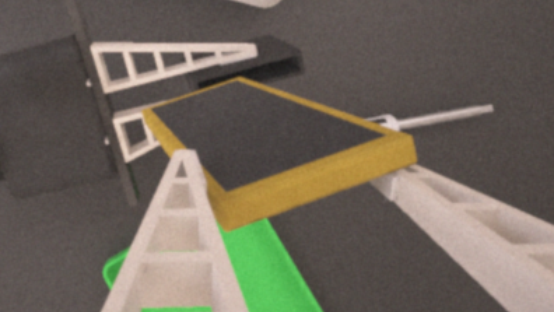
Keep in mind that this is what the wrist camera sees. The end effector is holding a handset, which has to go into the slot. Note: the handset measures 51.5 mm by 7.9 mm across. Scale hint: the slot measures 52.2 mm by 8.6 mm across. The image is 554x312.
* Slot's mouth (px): (249, 76)
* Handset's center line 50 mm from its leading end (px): (228, 123)
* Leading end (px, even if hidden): (193, 100)
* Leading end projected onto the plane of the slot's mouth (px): (189, 92)

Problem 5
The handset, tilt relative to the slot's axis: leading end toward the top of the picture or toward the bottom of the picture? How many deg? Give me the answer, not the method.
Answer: Down, 7 degrees

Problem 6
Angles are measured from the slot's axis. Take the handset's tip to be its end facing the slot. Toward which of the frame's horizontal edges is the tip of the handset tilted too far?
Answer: Toward the bottom edge
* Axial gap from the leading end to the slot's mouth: 15 mm
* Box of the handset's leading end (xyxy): [143, 79, 241, 121]

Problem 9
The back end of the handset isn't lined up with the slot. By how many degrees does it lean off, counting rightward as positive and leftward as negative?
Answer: +7°

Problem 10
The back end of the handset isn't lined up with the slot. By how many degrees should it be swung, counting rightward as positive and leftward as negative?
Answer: -7°
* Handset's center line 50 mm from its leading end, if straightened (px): (211, 138)

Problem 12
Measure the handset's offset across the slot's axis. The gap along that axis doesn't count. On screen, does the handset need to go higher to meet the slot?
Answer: Yes

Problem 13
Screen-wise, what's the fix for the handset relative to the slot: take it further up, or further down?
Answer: Take it further up on the screen.

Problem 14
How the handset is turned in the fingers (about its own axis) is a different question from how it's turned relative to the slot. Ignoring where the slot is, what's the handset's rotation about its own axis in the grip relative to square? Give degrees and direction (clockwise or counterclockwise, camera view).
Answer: 16° counterclockwise

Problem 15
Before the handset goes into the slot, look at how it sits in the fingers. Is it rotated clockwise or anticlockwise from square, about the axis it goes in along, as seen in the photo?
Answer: It's rotated anticlockwise from square.
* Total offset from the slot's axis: 31 mm
